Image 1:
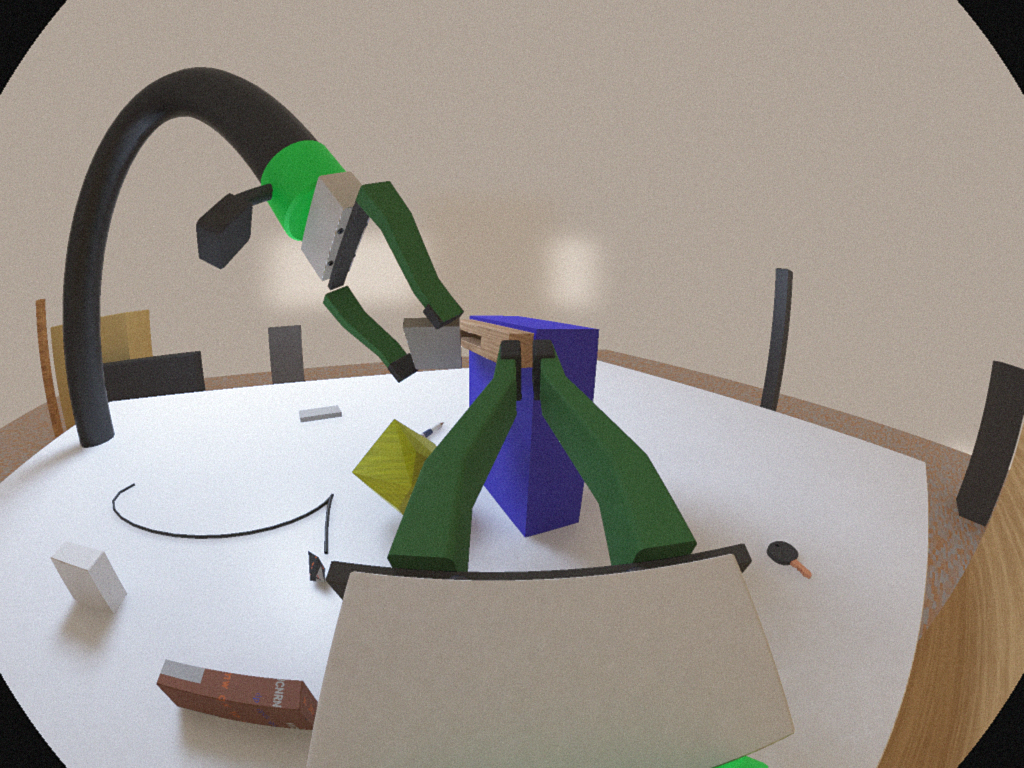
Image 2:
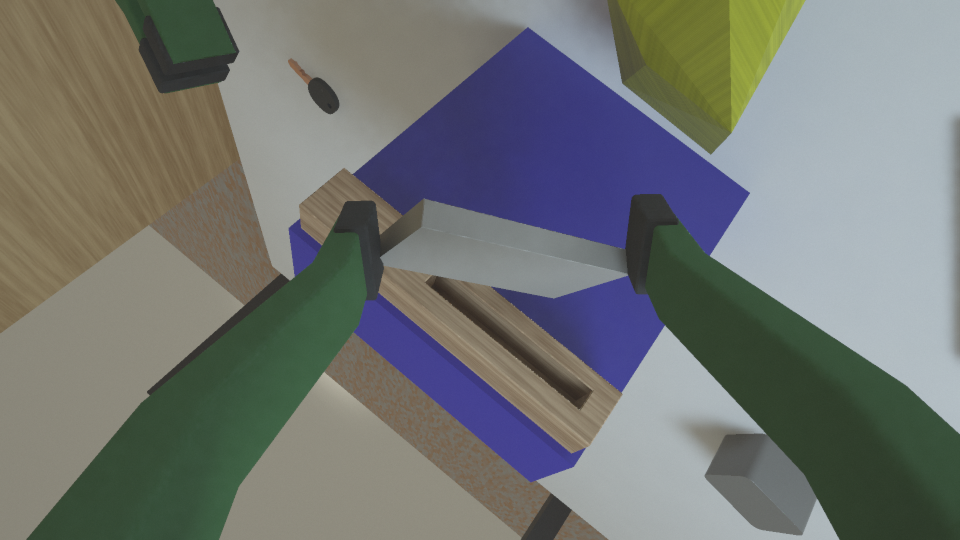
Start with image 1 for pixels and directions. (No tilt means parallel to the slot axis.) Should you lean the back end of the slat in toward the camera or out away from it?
toward
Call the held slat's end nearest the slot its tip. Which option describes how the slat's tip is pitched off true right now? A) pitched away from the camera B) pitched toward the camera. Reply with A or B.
B
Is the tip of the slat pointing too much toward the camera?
Yes
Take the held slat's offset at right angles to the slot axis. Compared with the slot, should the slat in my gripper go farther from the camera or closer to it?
It should go farther from the camera.
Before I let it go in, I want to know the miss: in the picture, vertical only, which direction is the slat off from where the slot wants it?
Down
